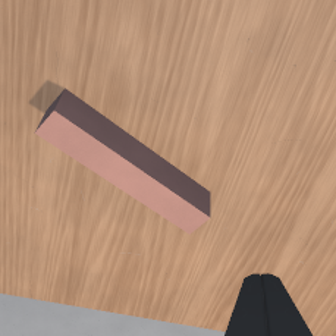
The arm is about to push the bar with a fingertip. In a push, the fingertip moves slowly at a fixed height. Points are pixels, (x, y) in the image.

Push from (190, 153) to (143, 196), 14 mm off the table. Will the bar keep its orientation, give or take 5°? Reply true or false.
false
